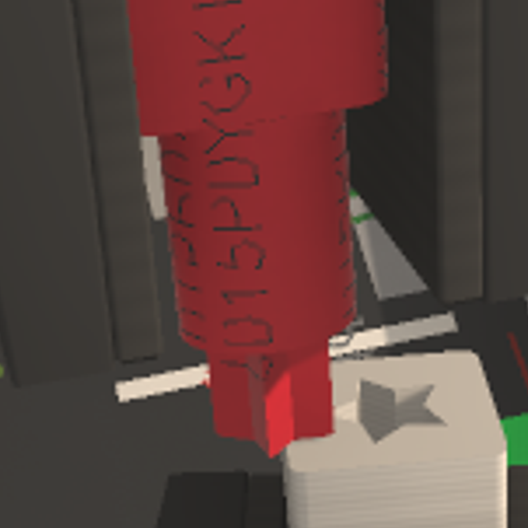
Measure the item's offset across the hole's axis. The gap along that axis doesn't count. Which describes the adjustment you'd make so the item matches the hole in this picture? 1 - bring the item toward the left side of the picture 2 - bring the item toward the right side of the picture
2

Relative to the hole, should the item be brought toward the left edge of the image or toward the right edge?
It should be brought toward the right edge.

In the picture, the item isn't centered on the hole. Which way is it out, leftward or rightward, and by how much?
Leftward, 6.6 mm

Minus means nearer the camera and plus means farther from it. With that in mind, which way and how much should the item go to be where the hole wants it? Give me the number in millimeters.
+1.6 mm

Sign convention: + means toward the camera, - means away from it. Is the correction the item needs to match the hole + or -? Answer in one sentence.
The correction is -.

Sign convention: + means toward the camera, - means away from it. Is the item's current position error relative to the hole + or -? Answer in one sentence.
The error is +.

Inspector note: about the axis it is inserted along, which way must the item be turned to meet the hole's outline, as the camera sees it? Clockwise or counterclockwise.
clockwise

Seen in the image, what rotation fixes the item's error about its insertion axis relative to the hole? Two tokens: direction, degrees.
clockwise 8

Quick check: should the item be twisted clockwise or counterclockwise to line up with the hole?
clockwise
